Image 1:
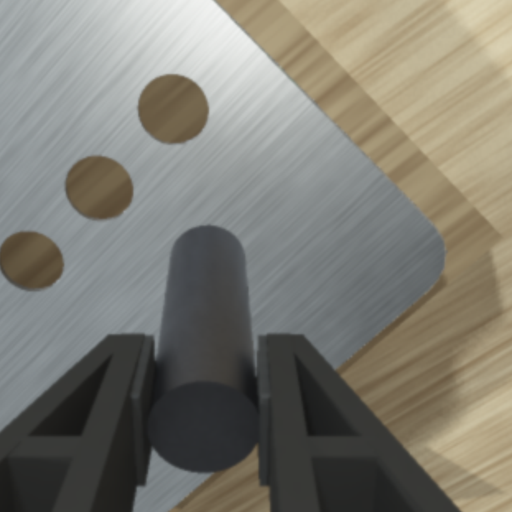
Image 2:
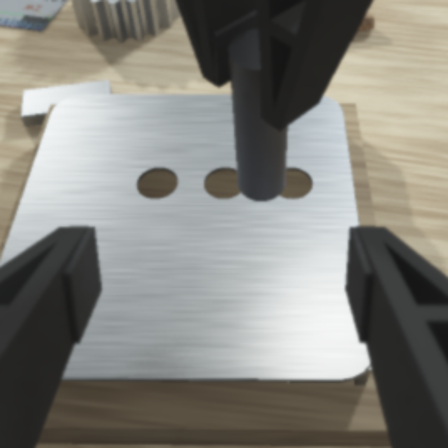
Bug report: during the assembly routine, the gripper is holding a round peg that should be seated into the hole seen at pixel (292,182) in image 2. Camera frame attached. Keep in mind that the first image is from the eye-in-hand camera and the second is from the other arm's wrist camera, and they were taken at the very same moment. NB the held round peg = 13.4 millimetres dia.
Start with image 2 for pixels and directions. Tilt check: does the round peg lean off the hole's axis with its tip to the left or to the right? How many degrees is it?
right, 1°

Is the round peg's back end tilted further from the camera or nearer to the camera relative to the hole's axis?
nearer

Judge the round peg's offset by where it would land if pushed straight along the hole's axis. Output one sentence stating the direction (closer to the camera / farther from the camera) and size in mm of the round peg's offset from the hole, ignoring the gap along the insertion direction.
The round peg is 21.1 mm closer to the camera.

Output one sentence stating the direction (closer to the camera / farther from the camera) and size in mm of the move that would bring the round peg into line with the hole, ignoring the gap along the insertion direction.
Move it 21.1 mm farther from the camera.
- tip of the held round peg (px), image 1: (207, 260)
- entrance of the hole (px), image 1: (173, 110)
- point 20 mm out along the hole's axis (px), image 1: (163, 131)
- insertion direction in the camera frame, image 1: [0.00, -0.38, 0.93]
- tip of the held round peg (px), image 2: (261, 182)
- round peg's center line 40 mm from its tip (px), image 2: (260, 75)
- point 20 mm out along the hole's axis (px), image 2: (294, 141)
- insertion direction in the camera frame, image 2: [0.01, 0.66, 0.75]
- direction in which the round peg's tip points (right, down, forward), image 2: [0.03, 0.61, 0.79]
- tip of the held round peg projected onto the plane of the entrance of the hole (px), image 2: (261, 233)
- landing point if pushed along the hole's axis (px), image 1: (212, 215)

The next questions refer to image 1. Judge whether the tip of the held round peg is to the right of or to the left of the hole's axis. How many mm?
right, 7.5 mm
